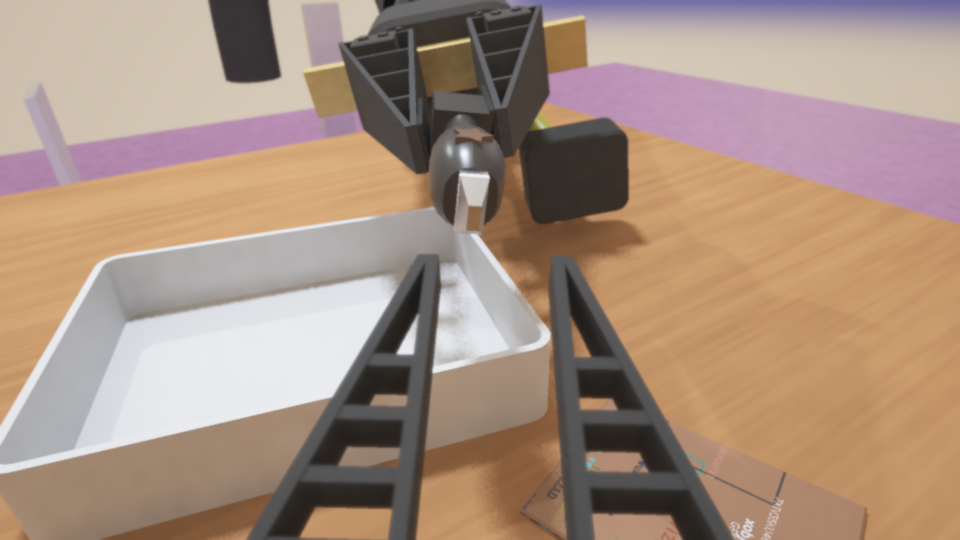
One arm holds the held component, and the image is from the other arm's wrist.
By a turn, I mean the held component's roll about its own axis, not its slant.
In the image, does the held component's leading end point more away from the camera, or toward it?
Toward
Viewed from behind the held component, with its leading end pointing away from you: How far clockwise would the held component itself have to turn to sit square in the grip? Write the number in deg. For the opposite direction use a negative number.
16
